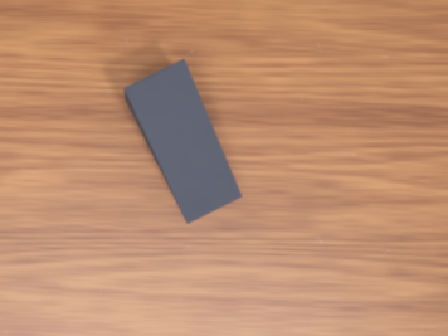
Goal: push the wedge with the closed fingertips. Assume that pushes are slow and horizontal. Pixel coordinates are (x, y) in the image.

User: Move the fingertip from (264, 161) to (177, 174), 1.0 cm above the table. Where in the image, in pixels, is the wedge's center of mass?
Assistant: (175, 127)

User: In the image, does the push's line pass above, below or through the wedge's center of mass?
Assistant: Below it

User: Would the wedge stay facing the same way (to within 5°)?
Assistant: No.
